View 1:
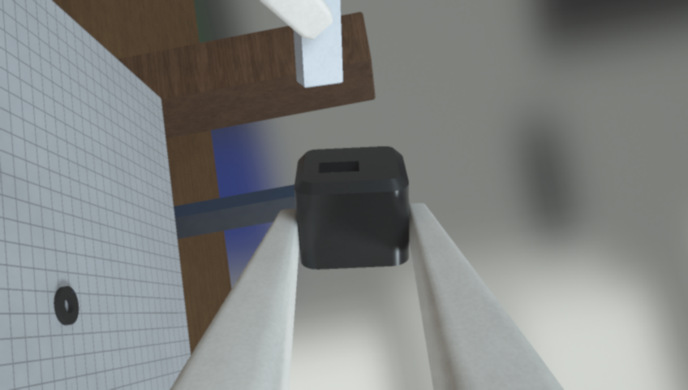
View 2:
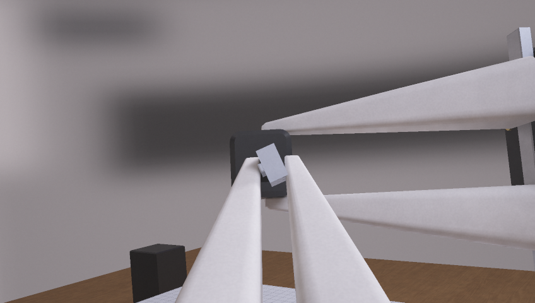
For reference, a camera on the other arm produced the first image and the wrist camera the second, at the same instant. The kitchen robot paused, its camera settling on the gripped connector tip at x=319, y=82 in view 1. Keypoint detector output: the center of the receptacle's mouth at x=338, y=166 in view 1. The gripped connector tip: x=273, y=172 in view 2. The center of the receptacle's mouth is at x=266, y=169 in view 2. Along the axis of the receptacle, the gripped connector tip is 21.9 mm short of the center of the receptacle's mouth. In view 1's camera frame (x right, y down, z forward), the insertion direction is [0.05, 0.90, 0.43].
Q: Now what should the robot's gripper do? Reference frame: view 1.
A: Twist the gripped connector 21 degrees clockwise, as seen from its rear end. Shift the gripped connector 3.3 mm to the right and 2.7 mm away from the viewer. Then guide it straight in.
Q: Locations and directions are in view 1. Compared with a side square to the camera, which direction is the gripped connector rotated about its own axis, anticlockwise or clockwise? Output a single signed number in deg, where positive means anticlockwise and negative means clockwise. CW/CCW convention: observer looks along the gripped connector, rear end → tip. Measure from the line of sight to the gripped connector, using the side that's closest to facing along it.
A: 19
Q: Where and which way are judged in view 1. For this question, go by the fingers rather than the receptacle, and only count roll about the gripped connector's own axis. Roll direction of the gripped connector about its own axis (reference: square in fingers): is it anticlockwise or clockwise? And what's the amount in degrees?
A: 21 degrees anticlockwise
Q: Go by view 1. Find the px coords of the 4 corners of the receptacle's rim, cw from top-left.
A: x=319, y=162, x=358, y=160, x=359, y=171, x=318, y=173
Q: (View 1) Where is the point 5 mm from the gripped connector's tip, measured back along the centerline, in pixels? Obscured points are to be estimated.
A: x=318, y=60
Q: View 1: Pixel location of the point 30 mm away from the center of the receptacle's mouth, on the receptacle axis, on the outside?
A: x=332, y=42
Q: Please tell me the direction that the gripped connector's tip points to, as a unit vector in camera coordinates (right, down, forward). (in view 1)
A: [0.03, 0.91, 0.42]
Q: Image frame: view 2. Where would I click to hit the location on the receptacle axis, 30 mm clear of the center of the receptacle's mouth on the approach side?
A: x=264, y=160
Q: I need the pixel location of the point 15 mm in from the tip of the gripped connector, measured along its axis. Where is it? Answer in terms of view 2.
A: x=272, y=167
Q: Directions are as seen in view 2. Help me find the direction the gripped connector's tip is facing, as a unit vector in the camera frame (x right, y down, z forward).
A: [0.03, 0.15, 0.99]
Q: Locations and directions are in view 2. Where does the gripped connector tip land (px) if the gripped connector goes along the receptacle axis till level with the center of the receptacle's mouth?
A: x=273, y=177
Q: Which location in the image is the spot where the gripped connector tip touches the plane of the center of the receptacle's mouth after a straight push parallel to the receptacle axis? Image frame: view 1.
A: x=325, y=172
